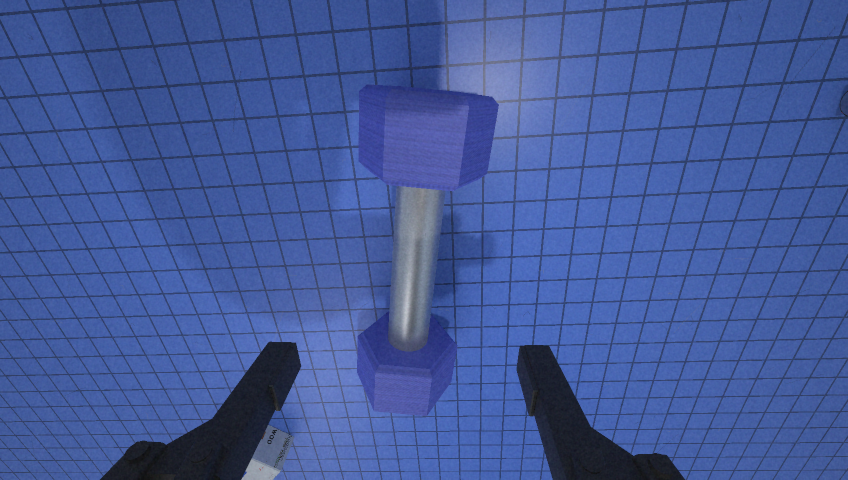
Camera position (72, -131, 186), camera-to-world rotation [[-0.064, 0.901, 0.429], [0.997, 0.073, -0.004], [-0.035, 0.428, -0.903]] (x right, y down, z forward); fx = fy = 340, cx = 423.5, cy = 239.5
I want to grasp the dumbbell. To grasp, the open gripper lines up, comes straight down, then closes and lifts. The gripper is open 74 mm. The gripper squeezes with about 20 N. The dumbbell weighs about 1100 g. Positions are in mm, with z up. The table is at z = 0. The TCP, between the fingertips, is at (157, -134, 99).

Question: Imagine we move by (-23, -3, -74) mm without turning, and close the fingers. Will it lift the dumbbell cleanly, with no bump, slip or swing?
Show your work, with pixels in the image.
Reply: Open fingertips: (343, 214) and (488, 213)
Their height above the table: 25 mm
Way in: clear.
The fingers overlap it by 13 mm from their tips.
Width at the pads: 24 mm
Once gripped, the pads press on it about 5° from head-on.
Weight: about 1100 g
Center of mass: (414, 265), 29 mm horizontally from the middle of where it's gripped
That's more twist than the pads can resist.
Answer: No

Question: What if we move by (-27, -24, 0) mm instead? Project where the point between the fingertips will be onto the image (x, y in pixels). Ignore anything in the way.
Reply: (331, 283)

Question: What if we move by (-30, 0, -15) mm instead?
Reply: (414, 257)
